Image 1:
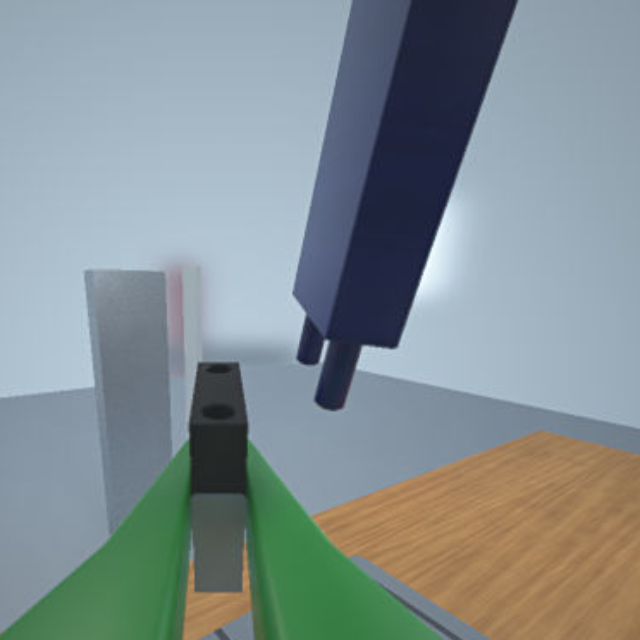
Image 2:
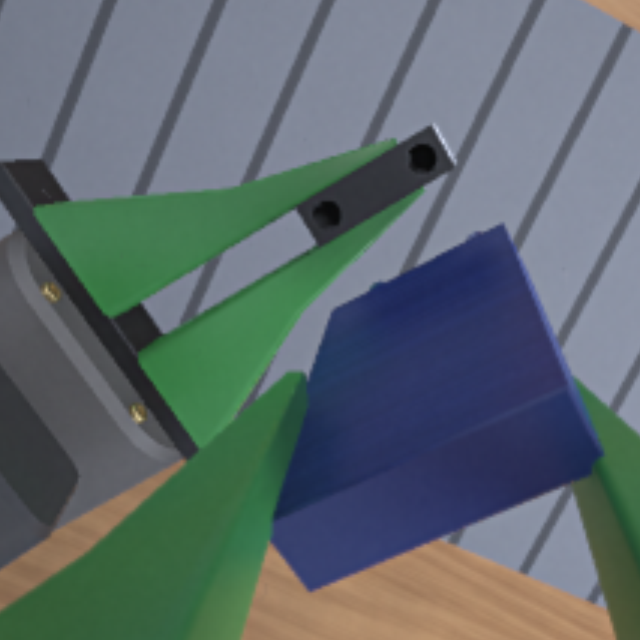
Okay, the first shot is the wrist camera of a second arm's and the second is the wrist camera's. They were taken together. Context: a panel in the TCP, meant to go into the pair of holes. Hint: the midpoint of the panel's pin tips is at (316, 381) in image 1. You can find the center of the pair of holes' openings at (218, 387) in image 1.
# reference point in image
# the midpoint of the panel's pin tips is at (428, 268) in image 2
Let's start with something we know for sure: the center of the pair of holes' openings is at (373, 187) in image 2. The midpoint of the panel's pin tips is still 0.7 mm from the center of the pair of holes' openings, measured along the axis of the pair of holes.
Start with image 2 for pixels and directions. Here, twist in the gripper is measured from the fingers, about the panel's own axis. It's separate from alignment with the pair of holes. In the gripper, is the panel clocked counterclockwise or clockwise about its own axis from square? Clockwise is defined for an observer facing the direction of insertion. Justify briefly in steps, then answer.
Across its leading end, its midline runs from (370, 297) to (489, 237)
Square in the fingers, that would run from (361, 268) to (496, 268)
So it's rolled about 28° counterclockwise
=> counterclockwise
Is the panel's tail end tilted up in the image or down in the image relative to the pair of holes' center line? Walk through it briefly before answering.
Leading end at (428, 268)
50 mm back along its center line: (428, 377)
If it were straight, that would be at (416, 338)
The difference has a component of 39.6 px down in the image
At about 6.58 px/mm, that's 39.6 / 6.58 = 6.0 mm
Its tail end leans asin(6.0 / 50) = 7° that way, so its leading end points up in the image
=> down
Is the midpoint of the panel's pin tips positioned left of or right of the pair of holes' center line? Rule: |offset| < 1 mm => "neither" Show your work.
Leading end at (428, 268), pair of holes at (373, 187)
Gap along the axis ≈ 0.7 mm
Pushed straight in, it lands at (428, 267)
Its miss has a component of 55.0 px right
Scale that way ≈ 4.69 px/mm
Offset = 55.0 / 4.69 = 11.7 mm
=> right
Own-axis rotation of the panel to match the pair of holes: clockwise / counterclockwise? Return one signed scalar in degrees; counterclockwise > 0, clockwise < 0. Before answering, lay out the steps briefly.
Across its leading end, its midline runs from (370, 297) to (489, 237)
Matched to the pair of holes, that would run from (371, 299) to (487, 235)
So it's rolled about 2° clockwise
=> 2
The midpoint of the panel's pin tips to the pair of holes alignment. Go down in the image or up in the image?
up
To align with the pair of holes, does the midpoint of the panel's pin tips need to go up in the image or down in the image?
up
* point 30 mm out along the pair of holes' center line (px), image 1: (218, 226)
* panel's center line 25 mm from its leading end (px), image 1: (349, 253)
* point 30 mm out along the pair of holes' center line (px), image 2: (352, 203)
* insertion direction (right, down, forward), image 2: [0.06, -0.26, 0.96]
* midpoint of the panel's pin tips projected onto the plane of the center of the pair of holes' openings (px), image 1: (315, 384)
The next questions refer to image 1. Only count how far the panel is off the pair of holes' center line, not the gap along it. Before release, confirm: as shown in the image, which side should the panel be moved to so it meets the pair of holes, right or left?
Left
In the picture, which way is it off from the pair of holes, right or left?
right
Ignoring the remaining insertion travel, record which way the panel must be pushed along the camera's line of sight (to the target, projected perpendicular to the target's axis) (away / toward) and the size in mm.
Toward, 4.3 mm
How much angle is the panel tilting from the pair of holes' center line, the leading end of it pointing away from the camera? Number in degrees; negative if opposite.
1
